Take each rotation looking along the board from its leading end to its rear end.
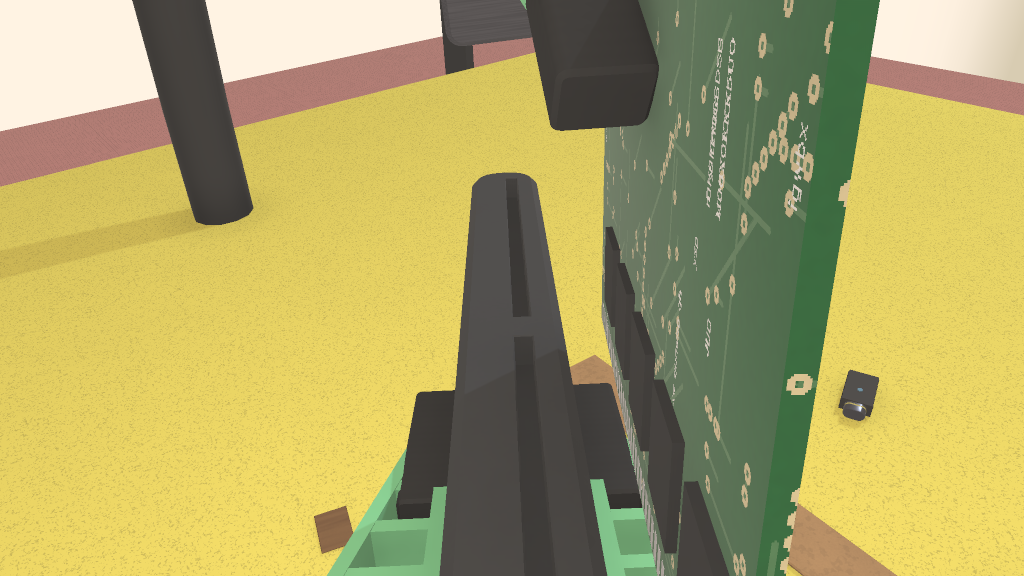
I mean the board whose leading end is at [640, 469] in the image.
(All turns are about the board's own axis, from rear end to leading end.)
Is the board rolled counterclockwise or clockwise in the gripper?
counterclockwise
